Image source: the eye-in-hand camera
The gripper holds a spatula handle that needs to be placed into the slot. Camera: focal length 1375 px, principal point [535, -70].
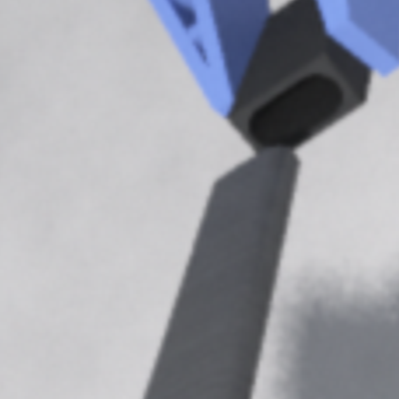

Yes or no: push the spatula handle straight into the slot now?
No. Twist the spatula handle 4.5° counterclockwise, as seen from its tail end. Move the spatula handle 3 mm right and 5 mm toward the camera. Then guide it straight in.
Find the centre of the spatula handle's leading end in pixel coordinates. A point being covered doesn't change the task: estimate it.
[259, 164]
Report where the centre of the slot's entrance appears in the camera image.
[295, 111]
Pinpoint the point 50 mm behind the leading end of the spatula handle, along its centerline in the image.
[204, 370]
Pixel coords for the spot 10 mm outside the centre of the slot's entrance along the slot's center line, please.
[286, 141]
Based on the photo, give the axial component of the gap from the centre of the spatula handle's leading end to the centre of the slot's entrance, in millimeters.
9 mm
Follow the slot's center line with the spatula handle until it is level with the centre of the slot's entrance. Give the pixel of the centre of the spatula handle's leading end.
[268, 136]
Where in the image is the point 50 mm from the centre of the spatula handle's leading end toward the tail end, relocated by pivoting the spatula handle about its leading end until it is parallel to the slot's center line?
[189, 373]
